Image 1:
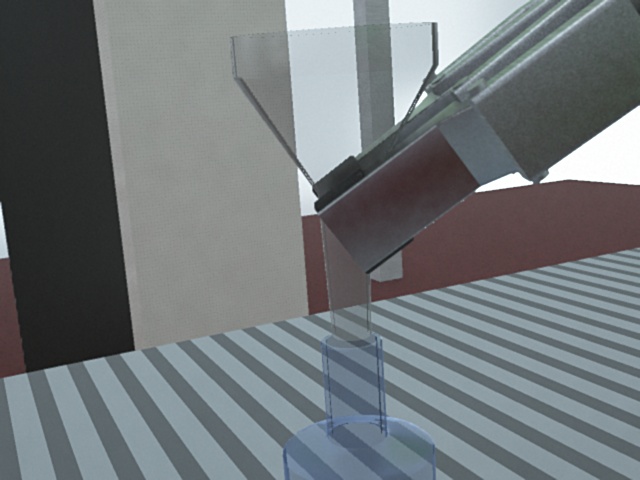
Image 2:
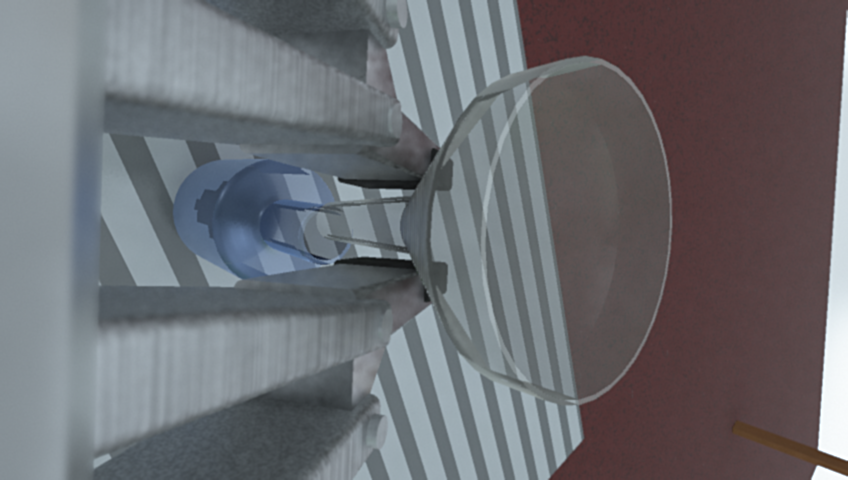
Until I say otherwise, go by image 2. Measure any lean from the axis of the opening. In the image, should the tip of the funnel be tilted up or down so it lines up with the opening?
up
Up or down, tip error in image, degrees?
Down 4°
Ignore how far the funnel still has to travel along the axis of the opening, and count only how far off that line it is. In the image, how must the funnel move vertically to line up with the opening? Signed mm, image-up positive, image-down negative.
-4 mm
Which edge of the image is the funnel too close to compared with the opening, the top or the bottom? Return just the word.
top
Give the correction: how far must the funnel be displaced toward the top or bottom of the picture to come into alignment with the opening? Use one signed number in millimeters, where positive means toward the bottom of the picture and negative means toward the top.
+4 mm
